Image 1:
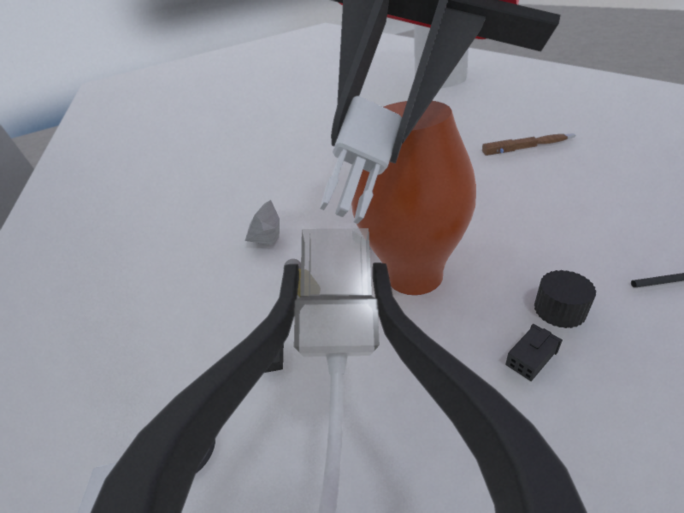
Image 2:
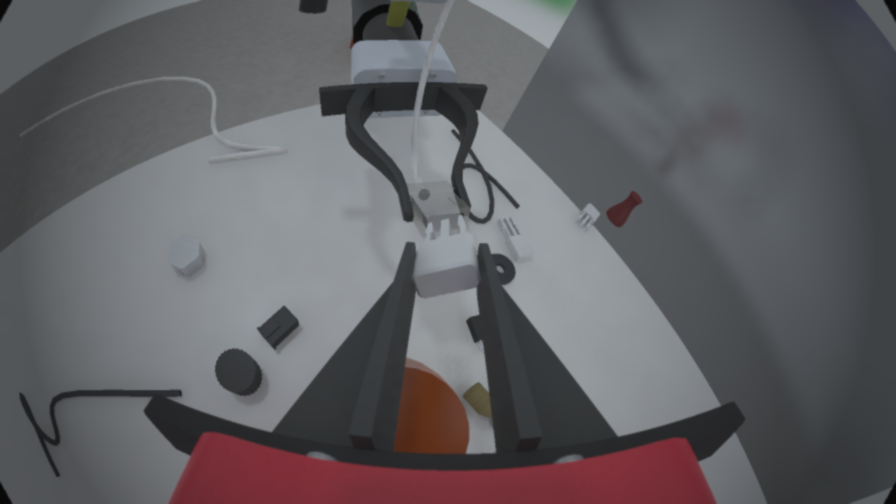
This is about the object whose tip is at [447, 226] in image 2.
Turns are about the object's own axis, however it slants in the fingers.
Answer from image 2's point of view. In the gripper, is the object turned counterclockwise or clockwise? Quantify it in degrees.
counterclockwise, 15 degrees
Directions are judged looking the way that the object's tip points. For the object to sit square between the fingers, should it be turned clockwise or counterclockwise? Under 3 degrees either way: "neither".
clockwise
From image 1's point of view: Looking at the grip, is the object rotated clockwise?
yes
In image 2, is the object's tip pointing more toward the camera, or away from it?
away
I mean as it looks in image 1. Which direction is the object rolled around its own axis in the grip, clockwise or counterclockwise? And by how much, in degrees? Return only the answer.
clockwise, 15 degrees
